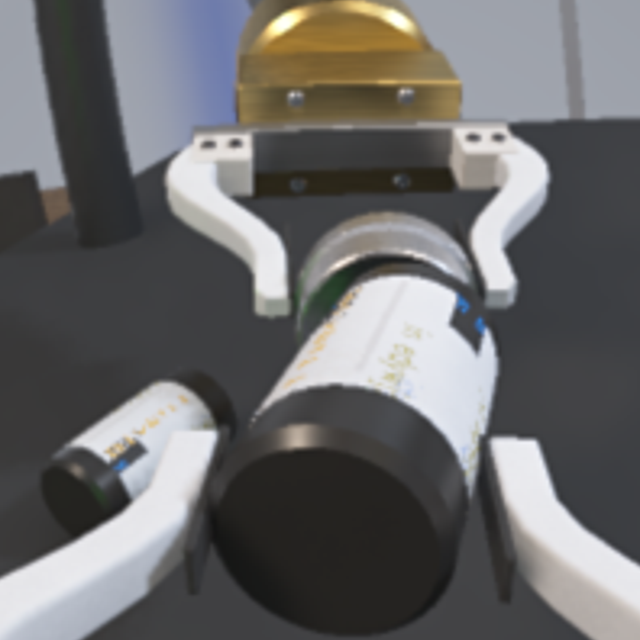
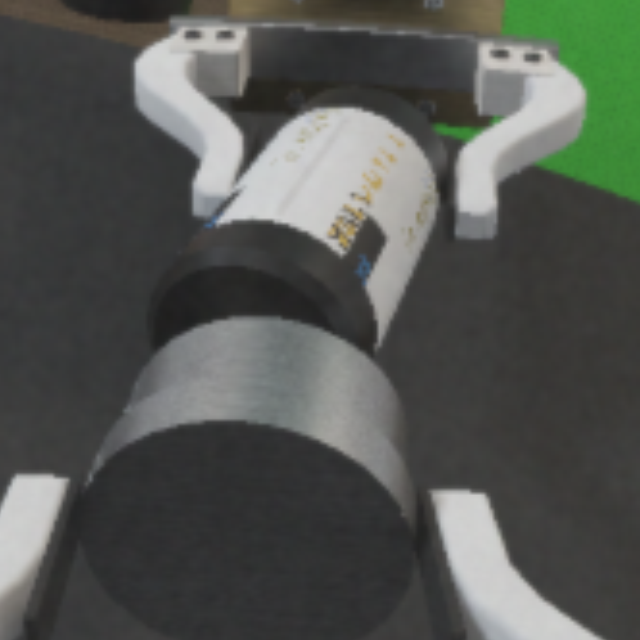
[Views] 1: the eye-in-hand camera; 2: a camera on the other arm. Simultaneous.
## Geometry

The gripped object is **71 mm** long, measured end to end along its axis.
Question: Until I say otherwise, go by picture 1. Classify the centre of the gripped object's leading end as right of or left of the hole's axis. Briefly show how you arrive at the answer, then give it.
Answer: Leading end at (413, 342), hole at (388, 338)
Gap along the axis ≈ 12.2 mm
Pushed straight in, it lands at (411, 319)
Its miss has a component of 23.9 px right
Scale that way ≈ 4.68 px/mm
Offset = 23.9 / 4.68 = 5.1 mm
=> right
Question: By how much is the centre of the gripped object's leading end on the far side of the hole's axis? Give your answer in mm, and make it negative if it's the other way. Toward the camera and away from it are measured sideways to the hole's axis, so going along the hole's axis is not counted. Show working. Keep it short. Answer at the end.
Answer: Picture 1: leading end at (413, 342), hole at (388, 338)
Picture 2: leading end at (247, 354), hole at (267, 433)
Let g be the gap along the axis, d the offset away from picture 1's camera, and s the offset to the right in picture 1
s ≈ 5.1 mm
In picture 1 it looks 1.0 mm out along the axis: 0.4 g + 0.92 d - 0.03 s = 1.0
In picture 2 it looks 10.9 mm out along the axis: 0.64 g - 0.77 d - 0.01 s = 10.9
Solving: g = 12.2 mm, d = -4.1 mm
=> -4.1
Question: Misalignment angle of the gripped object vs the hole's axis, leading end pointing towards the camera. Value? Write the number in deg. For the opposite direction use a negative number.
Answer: -2
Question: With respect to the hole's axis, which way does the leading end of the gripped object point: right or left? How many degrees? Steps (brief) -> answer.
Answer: Leading end at (413, 342)
50 mm back along its center line: (360, 467)
If it were straight, that would be at (429, 474)
The difference has a component of 68.2 px left
At about 6.64 px/mm, that's 68.2 / 6.64 = 10.3 mm
Its rear end leans asin(10.3 / 50) = 12° that way, so its leading end points right
=> right, 12°
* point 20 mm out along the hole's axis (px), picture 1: (391, 379)
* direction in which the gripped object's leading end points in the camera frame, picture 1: [0.26, -0.43, 0.87]
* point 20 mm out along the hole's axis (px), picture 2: (282, 352)
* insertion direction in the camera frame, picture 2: [-0.16, 0.65, -0.75]
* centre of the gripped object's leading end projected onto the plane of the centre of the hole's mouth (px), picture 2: (235, 404)
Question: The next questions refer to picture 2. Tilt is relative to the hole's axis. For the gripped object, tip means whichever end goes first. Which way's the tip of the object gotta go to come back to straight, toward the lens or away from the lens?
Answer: Toward
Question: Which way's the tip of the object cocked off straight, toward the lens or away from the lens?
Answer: Away
